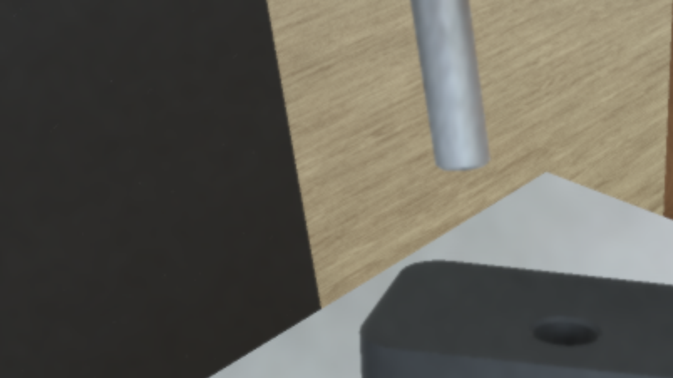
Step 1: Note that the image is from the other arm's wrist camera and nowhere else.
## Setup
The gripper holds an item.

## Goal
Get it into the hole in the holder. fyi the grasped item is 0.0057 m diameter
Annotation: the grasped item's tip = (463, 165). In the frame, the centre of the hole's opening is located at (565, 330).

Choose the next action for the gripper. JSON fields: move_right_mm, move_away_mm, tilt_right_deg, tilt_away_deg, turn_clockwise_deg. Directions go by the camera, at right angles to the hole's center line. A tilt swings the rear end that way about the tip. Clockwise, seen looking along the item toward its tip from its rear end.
{"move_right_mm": 10.8, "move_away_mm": -14.7, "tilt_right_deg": 8, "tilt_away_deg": -3, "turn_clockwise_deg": 0}
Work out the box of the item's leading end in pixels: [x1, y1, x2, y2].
[440, 159, 486, 170]
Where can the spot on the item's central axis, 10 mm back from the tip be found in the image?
(449, 65)
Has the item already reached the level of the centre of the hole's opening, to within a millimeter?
No
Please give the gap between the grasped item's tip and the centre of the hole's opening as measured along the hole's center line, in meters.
0.0119
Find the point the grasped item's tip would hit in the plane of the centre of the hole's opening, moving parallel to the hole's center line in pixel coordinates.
(463, 272)
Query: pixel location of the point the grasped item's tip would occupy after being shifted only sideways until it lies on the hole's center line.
(571, 216)
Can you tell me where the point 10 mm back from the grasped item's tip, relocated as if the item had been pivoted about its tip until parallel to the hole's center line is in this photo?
(463, 66)
